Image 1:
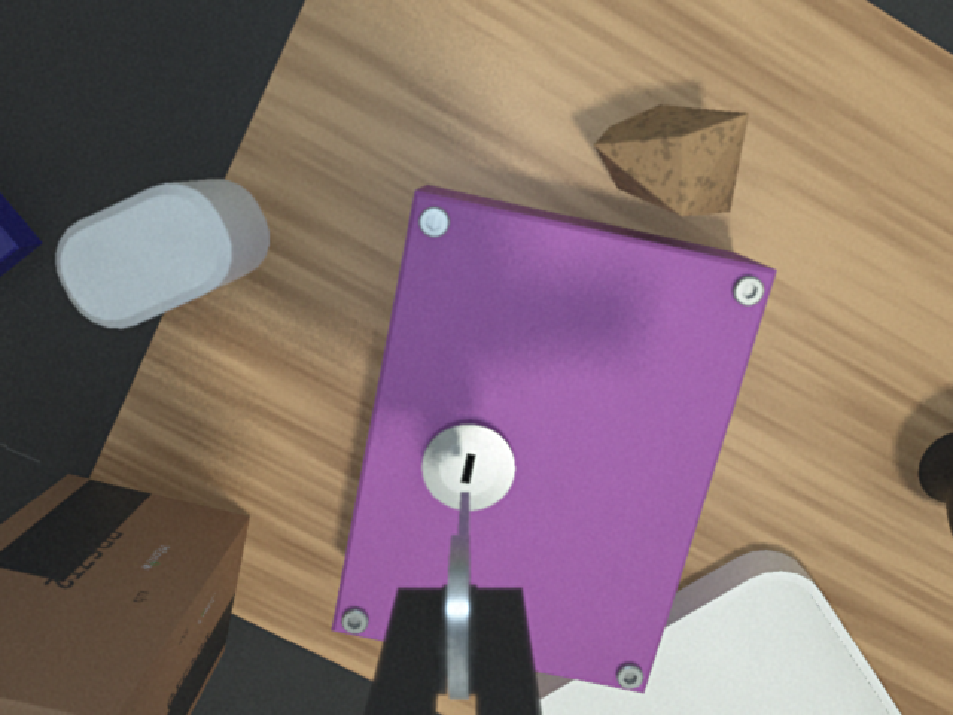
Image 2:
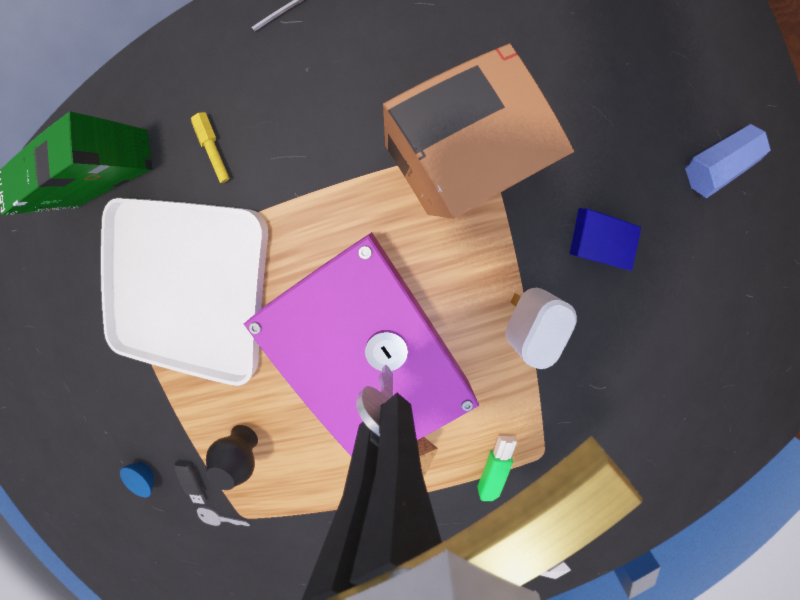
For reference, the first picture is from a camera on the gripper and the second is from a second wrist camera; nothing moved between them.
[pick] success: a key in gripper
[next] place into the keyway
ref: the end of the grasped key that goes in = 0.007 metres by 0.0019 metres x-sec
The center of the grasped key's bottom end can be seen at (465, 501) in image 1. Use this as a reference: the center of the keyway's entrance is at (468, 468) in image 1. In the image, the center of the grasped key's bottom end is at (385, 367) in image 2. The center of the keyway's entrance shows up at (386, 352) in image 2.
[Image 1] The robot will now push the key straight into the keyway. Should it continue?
No. Turn the key 12° clockwise, as seen from its back end. Then guide it straight in.
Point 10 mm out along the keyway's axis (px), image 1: (466, 486)
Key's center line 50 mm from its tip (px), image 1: (458, 653)
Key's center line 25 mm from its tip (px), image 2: (384, 394)
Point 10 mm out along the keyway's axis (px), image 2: (386, 360)
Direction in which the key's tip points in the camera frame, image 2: [0.01, -0.26, 0.97]
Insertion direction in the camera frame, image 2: [-0.01, -0.26, 0.97]
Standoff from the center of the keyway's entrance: 17.1 mm
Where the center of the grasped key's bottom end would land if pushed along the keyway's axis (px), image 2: (386, 352)
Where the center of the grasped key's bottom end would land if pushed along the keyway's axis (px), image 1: (468, 468)

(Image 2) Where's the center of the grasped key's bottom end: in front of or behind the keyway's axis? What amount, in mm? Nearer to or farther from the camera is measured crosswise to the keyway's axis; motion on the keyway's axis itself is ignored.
0.0 mm
